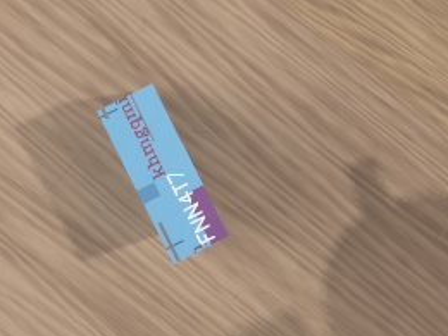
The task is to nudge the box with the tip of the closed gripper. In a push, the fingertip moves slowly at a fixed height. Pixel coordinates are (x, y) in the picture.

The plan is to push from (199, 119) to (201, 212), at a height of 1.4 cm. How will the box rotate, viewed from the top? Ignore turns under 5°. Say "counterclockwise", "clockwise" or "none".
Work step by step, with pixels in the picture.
In the picture, it goes mostly down.
The center of mass is at (159, 166). Projected to the push's height, it's at (157, 162).
The push's line passes right of the center of mass.
Pushing down, right of the center of mass, turns it clockwise.
Answer: clockwise
